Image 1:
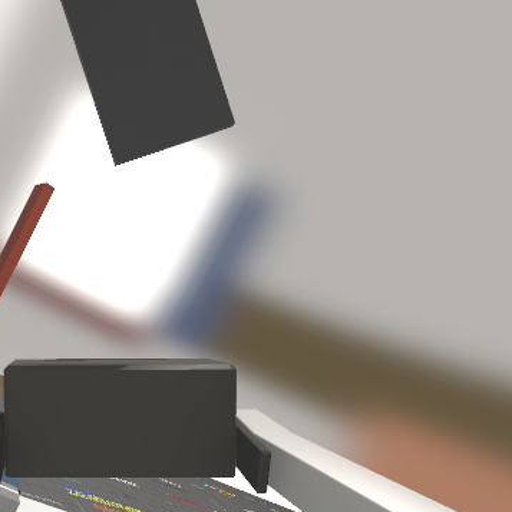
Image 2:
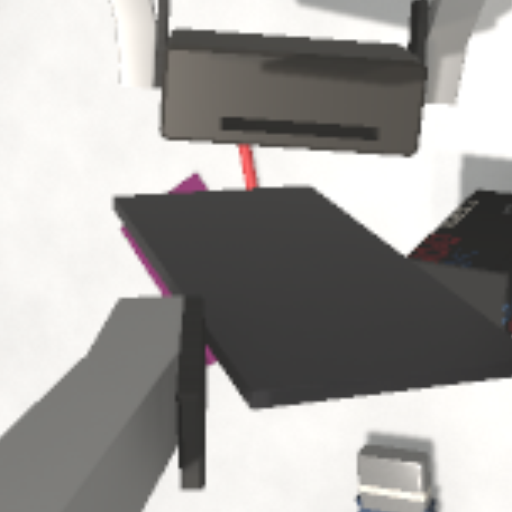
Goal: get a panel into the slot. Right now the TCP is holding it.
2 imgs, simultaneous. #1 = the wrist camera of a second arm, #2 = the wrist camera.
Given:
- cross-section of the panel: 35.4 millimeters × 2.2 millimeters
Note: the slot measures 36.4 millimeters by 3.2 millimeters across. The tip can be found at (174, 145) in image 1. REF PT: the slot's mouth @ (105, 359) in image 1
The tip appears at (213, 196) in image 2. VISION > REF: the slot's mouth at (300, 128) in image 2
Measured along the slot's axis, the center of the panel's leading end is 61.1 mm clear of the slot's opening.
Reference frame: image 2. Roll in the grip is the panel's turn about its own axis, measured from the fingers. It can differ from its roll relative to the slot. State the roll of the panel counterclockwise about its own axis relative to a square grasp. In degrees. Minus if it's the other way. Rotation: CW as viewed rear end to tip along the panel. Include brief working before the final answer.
Across its tip, its midline runs from (112, 202) to (309, 190)
Square in the fingers, that would run from (112, 210) to (309, 182)
So it's rolled about 5° clockwise
Final answer: -5
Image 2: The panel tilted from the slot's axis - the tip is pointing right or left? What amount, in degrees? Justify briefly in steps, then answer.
Tip at (213, 196)
50 mm back along its center line: (335, 316)
If it were straight, that would be at (212, 311)
The difference has a component of 124.3 px right
At about 7.98 px/mm, that's 124.3 / 7.98 = 15.6 mm
Its rear end leans asin(15.6 / 50) = 18° that way, so its tip points left
Final answer: left, 18 degrees
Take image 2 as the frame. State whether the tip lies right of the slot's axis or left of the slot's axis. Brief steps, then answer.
Tip at (213, 196), slot at (300, 128)
Gap along the axis ≈ 61.1 mm
Pushed straight in, it lands at (214, 119)
Its miss has a component of 85.4 px left
Scale that way ≈ 4.36 px/mm
Offset = 85.4 / 4.36 = 19.6 mm
Final answer: left
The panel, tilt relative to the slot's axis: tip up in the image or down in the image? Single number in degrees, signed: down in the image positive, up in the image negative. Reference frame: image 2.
-2
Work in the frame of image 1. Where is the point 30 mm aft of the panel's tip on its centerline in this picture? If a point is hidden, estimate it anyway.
(141, 43)
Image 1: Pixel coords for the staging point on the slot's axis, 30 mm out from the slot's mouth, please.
(105, 256)
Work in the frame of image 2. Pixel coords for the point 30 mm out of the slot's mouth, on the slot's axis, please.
(311, 161)
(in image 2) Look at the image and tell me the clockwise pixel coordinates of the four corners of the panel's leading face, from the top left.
(112, 195), (309, 184), (308, 196), (112, 208)
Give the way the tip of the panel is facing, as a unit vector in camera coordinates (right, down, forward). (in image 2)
[-0.30, -0.25, 0.92]
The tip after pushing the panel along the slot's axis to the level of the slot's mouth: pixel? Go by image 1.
(173, 359)
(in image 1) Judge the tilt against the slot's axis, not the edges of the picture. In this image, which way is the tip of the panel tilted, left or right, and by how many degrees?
Right, 18 degrees
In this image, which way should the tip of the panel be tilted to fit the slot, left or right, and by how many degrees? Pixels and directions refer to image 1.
Left, 18 degrees
